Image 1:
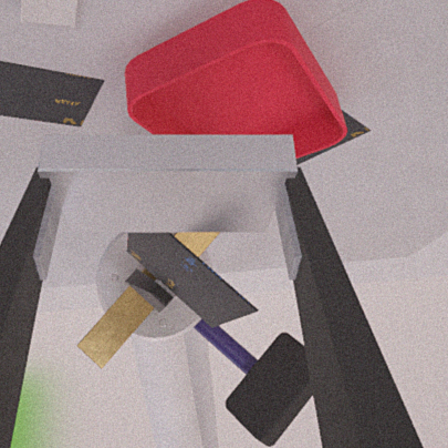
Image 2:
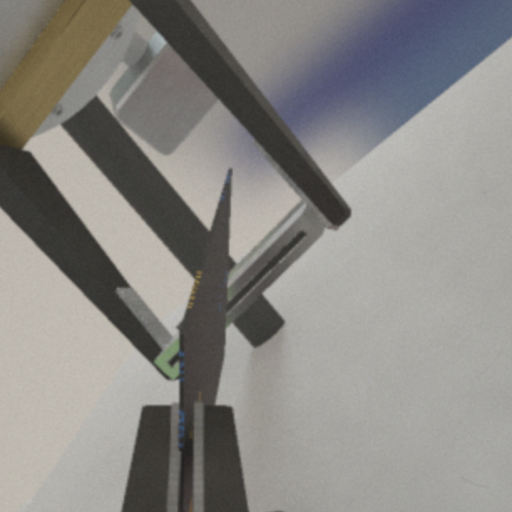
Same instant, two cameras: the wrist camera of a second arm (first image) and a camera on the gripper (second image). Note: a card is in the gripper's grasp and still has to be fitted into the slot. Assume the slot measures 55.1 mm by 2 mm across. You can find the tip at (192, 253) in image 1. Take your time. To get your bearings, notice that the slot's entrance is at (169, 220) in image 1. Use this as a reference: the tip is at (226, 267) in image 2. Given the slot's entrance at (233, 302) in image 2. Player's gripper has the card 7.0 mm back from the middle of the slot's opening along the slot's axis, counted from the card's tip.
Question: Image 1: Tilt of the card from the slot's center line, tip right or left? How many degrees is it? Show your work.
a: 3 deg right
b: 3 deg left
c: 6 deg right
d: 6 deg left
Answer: Tip at (192, 253)
50 mm back along its center line: (176, 277)
If it were straight, that would be at (188, 300)
The difference has a component of 12.6 px left
At about 2.45 px/mm, that's 12.6 / 2.45 = 5.1 mm
Its tail end leans asin(5.1 / 50) = 6° that way, so its tip points right
Final answer: c

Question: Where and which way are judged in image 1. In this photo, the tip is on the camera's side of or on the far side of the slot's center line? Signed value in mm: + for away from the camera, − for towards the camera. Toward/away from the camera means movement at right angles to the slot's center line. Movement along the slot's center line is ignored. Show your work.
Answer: Image 1: tip at (192, 253), slot at (169, 220)
Image 2: tip at (226, 267), slot at (233, 302)
Let g be the gap along the axis, d the offset away from image 1's camera, and s the offset to the right in image 1
s ≈ 7.9 mm
In image 1 it looks 10.7 mm out along the axis: 0.43 g - 0.9 d + 0.05 s = 10.7
In image 2 it looks -6.5 mm across the axis (right is positive): 0.98 d + 0.18 s = -6.5
Solving: g = 7.0 mm, d = -8.1 mm
Final answer: -8.1

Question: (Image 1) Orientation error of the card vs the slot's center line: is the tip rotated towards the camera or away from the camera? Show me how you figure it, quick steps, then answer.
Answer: Tip at (192, 253)
50 mm back along its center line: (176, 277)
If it were straight, that would be at (188, 300)
The difference has a component of 22.5 px away from the camera
At about 2.38 px/mm, that's 22.5 / 2.38 = 9.5 mm
Its tail end leans asin(9.5 / 50) = 11° that way, so its tip points towards the camera
Final answer: towards

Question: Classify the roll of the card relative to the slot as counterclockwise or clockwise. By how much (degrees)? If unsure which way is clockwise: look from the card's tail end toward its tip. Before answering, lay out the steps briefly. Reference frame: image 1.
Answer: Across its tip, its midline runs from (133, 201) to (254, 307)
Matched to the slot, that would run from (112, 251) to (270, 255)
So it's rolled about 40° counterclockwise
Final answer: 40 deg counterclockwise

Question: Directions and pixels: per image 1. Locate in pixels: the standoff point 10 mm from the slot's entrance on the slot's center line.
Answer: (169, 233)

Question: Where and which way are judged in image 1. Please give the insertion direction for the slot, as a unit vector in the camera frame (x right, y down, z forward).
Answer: [0.00, -0.50, -0.87]

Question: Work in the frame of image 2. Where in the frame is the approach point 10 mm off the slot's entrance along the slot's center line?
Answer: (227, 311)

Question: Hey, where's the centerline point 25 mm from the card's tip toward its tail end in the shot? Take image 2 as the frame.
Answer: (217, 310)

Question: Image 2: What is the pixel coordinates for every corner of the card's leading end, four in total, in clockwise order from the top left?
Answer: (228, 173), (232, 173), (225, 350), (222, 349)

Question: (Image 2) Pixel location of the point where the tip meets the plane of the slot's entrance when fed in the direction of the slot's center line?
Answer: (231, 262)

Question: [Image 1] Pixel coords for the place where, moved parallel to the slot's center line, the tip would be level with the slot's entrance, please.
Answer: (193, 245)
